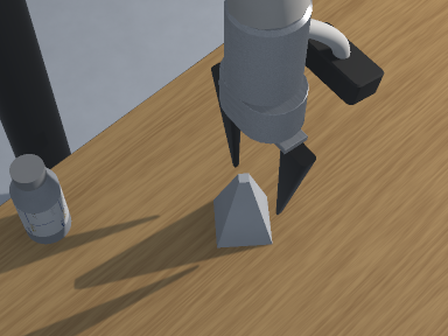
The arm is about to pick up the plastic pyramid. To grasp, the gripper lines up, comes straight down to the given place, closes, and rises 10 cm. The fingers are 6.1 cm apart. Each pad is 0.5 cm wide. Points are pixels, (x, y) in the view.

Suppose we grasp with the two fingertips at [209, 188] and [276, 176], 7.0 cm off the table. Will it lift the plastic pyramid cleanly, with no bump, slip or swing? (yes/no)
yes
